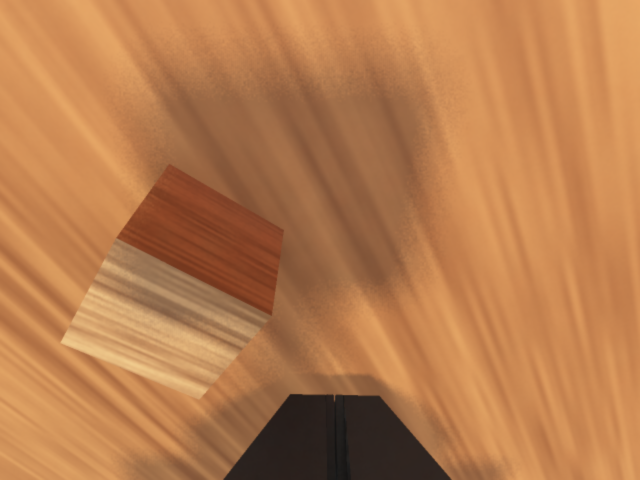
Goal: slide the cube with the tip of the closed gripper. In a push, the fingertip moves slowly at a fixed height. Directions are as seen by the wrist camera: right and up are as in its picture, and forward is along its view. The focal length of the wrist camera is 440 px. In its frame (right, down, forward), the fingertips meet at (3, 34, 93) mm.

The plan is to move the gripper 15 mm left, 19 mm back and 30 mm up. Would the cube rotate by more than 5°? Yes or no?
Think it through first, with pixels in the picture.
The push goes from (334, 402) to (250, 268).
In the picture, it goes mostly up.
The center of mass is at (184, 280). Projected to the push's height, it's at (185, 276).
The push's line passes right of the center of mass.
Pushing up, right of the center of mass, turns it counterclockwise.
Answer: Yes

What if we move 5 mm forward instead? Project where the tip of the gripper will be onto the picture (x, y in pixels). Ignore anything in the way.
(333, 394)
